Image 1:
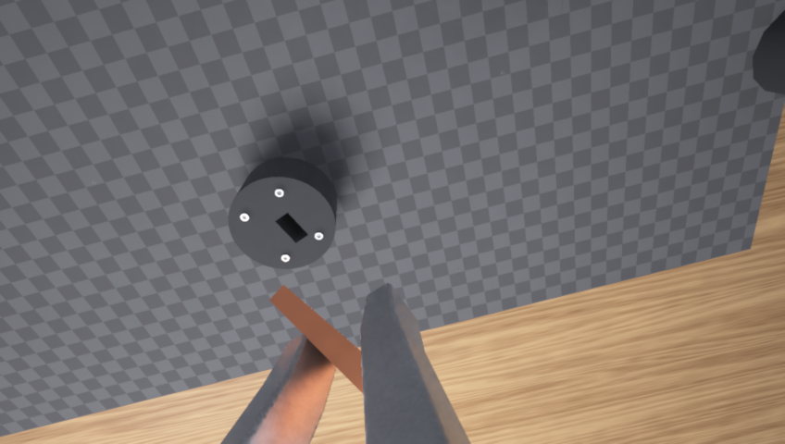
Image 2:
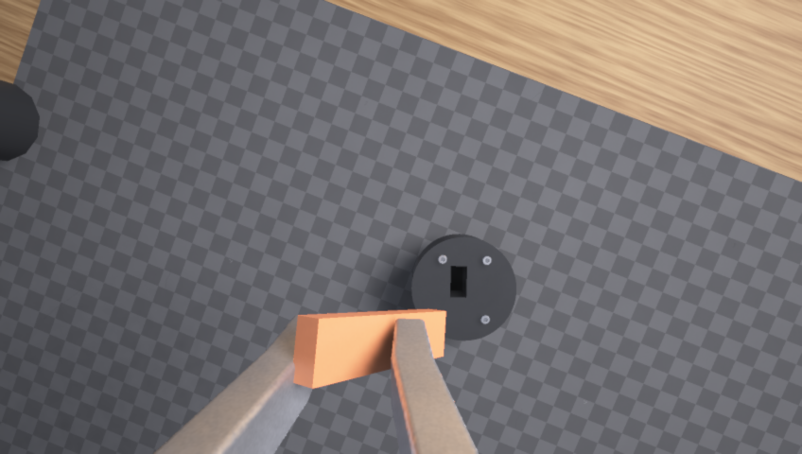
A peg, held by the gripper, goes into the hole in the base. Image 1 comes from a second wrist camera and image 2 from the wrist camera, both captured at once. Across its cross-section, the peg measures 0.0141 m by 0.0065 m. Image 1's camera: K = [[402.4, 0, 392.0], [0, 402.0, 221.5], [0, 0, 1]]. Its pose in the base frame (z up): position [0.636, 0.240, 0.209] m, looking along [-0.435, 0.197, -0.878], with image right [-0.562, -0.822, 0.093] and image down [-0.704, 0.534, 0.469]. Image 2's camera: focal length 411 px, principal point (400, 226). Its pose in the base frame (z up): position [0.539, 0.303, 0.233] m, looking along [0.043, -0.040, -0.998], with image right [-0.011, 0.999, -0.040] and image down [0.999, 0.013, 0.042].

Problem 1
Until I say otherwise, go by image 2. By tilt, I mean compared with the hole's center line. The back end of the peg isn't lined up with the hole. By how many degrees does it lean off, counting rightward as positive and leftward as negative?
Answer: -31.8°
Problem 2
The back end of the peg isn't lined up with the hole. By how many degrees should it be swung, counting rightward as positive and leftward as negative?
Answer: +31.8°
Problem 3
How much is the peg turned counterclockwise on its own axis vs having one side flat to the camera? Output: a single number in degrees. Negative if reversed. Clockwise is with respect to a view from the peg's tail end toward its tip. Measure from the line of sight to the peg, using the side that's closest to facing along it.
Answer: -14.5
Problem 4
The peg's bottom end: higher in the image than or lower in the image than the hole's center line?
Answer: Lower
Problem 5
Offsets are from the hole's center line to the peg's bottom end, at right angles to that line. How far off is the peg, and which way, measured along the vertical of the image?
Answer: 3.5 mm toward the bottom
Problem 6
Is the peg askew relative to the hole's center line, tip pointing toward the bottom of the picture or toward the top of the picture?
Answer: Down
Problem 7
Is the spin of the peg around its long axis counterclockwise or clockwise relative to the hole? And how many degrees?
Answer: 0.0°
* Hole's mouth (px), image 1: (291, 228)
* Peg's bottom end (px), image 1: (290, 303)
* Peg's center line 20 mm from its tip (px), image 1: (318, 329)
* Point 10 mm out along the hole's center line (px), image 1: (289, 238)
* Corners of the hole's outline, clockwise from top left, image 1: (274, 221), (287, 212), (308, 234), (295, 243)
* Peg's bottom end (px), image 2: (435, 332)
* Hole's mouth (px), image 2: (458, 281)
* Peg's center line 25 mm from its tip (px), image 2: (391, 338)
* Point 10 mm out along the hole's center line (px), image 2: (460, 285)
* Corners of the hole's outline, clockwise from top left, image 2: (450, 265), (467, 266), (466, 297), (450, 297)
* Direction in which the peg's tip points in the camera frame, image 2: [0.56, 0.14, 0.82]
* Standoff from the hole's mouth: 73.4 mm
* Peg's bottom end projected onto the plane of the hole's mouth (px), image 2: (429, 288)
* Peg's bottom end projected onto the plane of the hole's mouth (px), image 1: (309, 207)
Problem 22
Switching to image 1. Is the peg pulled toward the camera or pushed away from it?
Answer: pulled
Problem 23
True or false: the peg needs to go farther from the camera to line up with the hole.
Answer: True
